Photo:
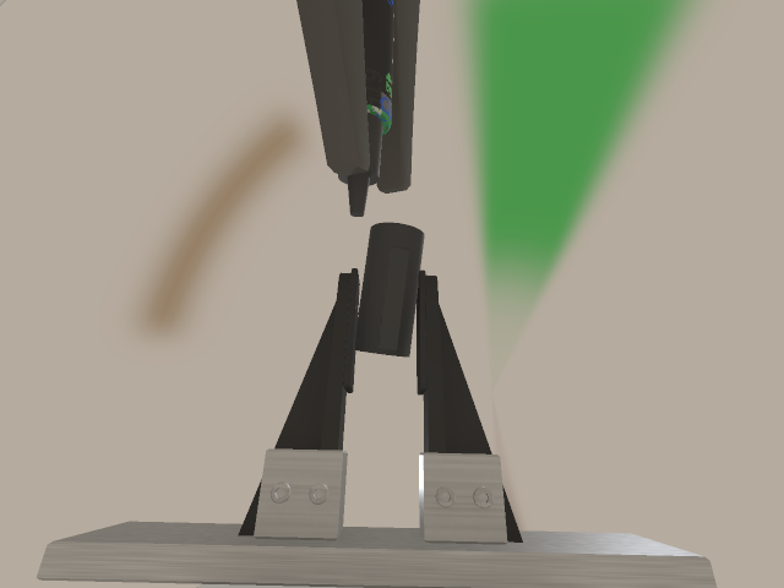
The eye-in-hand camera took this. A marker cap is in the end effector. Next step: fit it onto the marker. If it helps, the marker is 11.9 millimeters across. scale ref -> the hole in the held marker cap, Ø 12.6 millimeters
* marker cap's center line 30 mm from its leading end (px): (383,335)
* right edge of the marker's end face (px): (364,215)
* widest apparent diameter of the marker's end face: 14 px
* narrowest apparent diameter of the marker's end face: 5 px
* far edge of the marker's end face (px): (357,217)

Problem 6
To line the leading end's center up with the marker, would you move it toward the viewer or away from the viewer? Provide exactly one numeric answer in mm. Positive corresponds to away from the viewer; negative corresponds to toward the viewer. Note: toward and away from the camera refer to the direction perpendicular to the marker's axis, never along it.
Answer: -10.2

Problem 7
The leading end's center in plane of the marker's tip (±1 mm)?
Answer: yes
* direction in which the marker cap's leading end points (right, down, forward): [0.13, -0.98, 0.12]
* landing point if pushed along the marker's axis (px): (397,228)
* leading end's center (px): (397,231)
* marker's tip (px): (357,214)
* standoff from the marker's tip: 0.9 mm
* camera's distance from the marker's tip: 9.8 cm
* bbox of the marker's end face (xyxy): [350, 212, 363, 217]
